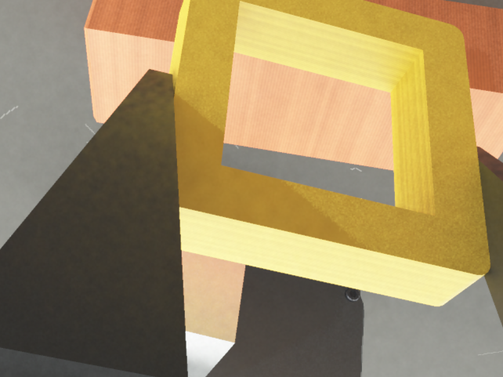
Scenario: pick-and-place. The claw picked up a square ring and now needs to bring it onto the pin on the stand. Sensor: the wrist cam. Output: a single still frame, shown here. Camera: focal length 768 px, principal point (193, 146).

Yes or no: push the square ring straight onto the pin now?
No. Turn the square ring 2° clockwise, as seen from its tail end. Then push it straight on.
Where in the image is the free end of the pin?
(195, 285)
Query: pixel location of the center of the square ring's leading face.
(303, 144)
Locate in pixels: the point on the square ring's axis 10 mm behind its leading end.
(324, 113)
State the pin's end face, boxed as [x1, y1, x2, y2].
[138, 232, 246, 343]
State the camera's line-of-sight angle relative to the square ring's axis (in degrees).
40°
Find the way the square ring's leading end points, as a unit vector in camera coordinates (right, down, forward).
[-0.24, 0.53, 0.81]
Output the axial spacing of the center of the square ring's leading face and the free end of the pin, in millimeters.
76.5 mm
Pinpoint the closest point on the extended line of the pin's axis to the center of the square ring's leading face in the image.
(286, 134)
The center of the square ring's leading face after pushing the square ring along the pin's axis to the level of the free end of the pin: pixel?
(206, 293)
